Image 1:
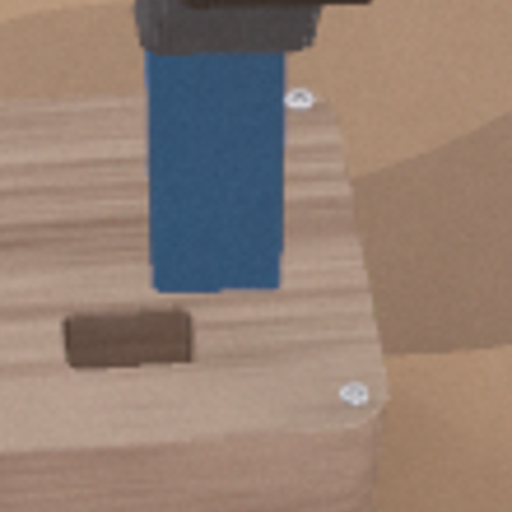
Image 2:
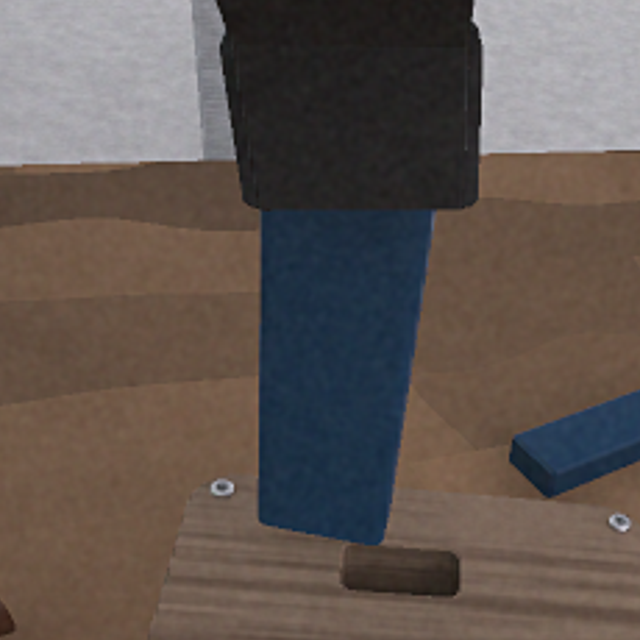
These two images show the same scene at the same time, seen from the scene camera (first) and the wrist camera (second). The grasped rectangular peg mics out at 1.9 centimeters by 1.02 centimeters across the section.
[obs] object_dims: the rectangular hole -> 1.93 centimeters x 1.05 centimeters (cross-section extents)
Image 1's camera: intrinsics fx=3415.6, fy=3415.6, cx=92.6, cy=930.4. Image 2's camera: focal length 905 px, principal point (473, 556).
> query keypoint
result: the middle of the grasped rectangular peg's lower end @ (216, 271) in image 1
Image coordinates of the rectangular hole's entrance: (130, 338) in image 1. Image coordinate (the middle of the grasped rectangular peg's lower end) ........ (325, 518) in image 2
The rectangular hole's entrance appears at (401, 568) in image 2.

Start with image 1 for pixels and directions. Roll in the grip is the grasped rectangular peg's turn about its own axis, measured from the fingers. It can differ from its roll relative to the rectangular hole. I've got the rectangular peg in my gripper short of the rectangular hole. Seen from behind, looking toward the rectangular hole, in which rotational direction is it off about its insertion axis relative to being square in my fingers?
Clockwise
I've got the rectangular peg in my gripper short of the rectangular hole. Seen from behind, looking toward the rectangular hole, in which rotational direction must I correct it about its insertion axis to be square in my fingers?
Counter-clockwise
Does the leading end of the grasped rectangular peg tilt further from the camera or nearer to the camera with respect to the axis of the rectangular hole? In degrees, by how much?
0 deg
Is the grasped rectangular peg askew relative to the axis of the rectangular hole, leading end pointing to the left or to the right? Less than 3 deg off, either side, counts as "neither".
neither
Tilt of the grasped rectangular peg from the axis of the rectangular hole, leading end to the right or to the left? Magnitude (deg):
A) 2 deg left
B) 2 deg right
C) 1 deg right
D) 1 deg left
B
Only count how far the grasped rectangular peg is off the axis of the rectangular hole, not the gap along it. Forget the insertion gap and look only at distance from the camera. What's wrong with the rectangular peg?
Too far from the camera.
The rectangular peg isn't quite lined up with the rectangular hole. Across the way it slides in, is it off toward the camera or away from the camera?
away
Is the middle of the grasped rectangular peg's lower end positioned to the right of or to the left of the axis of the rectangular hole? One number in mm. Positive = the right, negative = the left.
12
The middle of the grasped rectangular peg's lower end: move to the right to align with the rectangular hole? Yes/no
no
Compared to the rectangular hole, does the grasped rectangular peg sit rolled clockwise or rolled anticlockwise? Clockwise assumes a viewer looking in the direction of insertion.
clockwise
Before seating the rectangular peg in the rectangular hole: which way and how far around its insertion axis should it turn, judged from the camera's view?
counterclockwise 7°
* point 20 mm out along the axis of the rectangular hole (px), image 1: (133, 242)
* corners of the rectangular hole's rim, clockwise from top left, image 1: (62, 316), (191, 307), (199, 360), (68, 369)
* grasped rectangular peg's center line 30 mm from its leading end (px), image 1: (215, 120)
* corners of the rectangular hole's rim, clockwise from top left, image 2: (344, 540), (458, 550), (459, 596), (339, 587)
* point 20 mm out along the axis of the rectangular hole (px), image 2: (411, 477)
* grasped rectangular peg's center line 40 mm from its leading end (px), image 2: (344, 284)
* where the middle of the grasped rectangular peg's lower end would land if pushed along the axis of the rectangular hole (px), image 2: (323, 568)
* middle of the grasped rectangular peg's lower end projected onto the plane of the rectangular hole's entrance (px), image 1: (213, 324)
